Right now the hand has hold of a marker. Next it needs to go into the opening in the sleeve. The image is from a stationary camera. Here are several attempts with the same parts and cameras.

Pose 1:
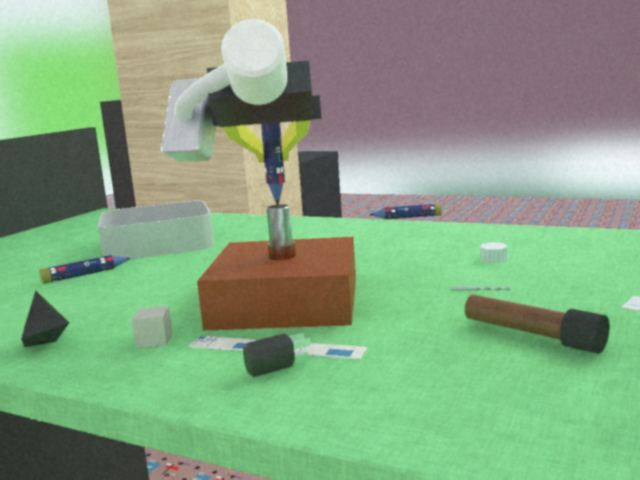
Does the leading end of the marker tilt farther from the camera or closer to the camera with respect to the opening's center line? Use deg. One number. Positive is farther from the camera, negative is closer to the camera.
1
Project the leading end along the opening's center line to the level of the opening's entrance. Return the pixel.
[277, 206]
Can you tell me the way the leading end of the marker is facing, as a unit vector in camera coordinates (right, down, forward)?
[0.07, 0.96, 0.26]

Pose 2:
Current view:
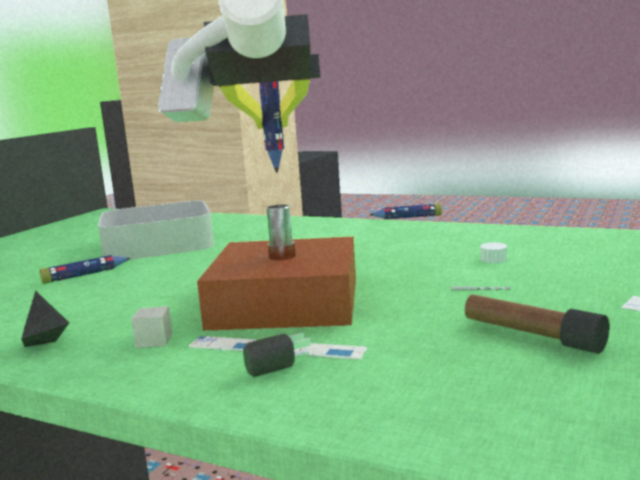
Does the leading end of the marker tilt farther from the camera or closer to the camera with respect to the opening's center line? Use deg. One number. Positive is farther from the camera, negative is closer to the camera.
0
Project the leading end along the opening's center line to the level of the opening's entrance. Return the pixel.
[279, 206]
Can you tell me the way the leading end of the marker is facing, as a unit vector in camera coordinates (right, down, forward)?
[0.07, 0.97, 0.25]

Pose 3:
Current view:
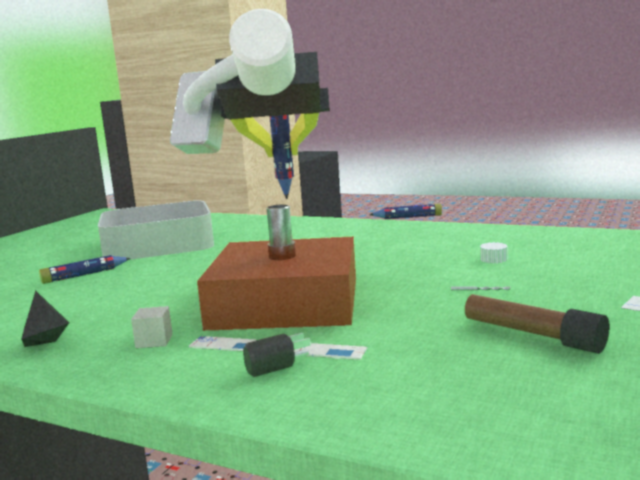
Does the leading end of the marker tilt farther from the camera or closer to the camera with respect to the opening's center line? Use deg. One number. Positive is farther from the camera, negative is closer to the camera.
7
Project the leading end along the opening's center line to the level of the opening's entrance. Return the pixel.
[287, 204]
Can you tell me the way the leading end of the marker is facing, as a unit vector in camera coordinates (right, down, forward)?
[0.07, 0.93, 0.36]
